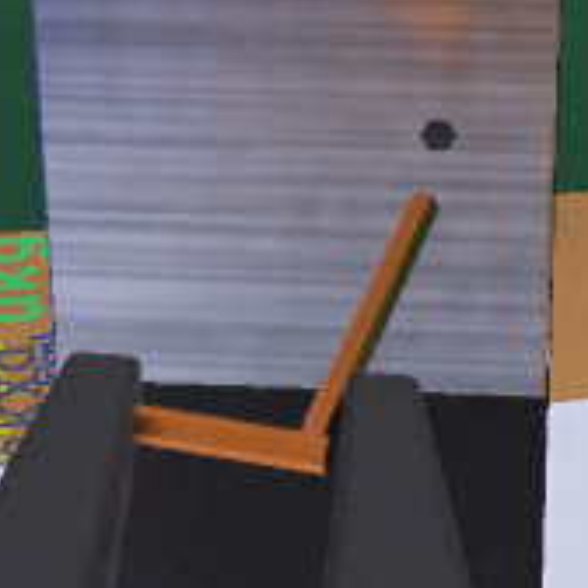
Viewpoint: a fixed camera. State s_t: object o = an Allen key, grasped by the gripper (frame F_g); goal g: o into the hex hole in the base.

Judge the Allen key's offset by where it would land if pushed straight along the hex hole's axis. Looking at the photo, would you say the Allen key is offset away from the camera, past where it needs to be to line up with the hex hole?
No
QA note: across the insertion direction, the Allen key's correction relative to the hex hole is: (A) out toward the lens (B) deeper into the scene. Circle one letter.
B
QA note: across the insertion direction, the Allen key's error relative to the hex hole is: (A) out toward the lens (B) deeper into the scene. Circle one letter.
A
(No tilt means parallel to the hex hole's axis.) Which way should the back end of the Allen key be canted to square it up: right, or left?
It should be canted right.
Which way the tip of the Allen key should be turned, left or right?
It should be turned to the left.
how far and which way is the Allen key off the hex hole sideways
0.8 mm left
